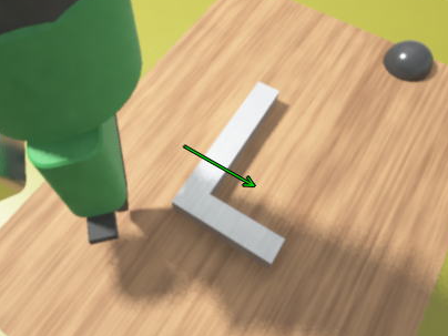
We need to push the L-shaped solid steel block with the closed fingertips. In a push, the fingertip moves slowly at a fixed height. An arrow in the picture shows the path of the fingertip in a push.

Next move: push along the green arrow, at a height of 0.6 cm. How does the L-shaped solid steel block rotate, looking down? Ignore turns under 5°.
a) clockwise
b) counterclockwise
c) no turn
c

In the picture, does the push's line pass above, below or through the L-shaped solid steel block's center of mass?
Through it

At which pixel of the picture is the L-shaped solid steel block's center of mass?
(231, 172)

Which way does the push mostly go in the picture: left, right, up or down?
right

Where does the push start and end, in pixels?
From (184, 146) to (253, 185)
